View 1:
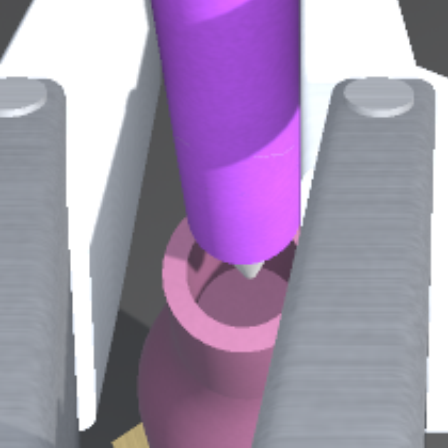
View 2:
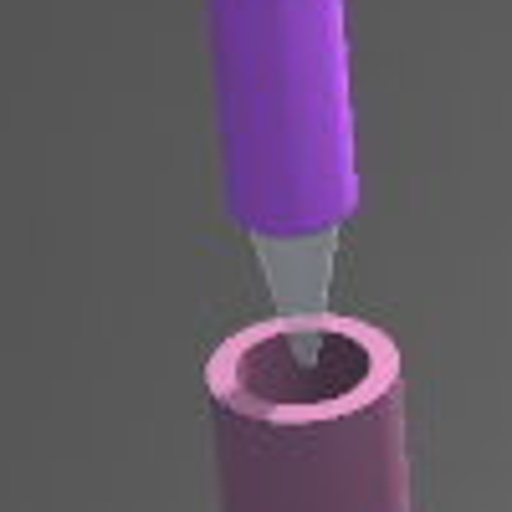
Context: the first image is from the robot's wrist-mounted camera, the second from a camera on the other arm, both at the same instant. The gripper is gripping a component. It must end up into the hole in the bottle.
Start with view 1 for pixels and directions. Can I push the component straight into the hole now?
Yes. It's lined up and straight, so push it straight in.
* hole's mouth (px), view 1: (244,269)
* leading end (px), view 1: (249,270)
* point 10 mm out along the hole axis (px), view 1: (241,240)
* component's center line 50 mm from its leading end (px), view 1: (234,95)
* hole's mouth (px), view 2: (303,366)
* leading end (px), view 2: (306,361)
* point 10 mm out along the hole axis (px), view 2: (296,289)
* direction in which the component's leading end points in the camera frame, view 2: [0.03, 0.85, 0.52]
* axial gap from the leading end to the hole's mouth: 0.2 mm
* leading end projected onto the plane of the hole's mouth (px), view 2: (306,363)
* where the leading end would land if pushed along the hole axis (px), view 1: (249,270)
